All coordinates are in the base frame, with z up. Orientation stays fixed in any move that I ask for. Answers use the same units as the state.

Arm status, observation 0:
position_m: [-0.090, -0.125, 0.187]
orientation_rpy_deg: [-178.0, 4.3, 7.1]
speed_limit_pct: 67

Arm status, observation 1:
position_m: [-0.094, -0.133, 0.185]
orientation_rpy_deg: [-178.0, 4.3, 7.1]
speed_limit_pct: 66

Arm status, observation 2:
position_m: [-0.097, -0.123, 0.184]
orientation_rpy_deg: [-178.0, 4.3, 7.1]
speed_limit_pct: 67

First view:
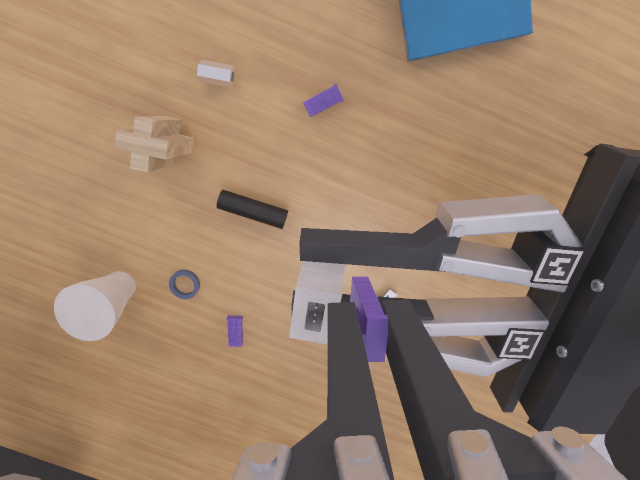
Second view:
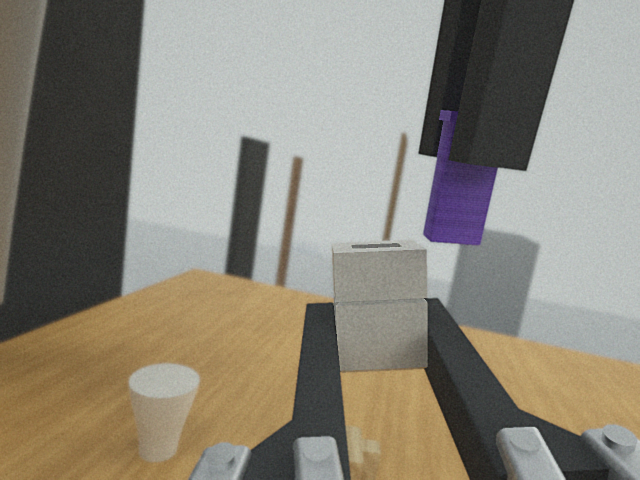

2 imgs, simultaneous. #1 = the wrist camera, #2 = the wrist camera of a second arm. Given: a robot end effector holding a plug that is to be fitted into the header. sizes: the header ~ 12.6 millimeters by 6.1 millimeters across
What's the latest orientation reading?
[-178.0, 4.3, 7.1]
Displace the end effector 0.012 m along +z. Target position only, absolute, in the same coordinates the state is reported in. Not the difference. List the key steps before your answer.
Now at [-0.097, -0.123, 0.184]
Move by [0.000, 0.000, 0.012]
x: -0.097 + 0.000 = -0.097
y: -0.123 + 0.000 = -0.123
z: 0.184 + 0.012 = 0.196
Answer: [-0.097, -0.123, 0.196]
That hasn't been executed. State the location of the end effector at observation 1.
[-0.094, -0.133, 0.185]
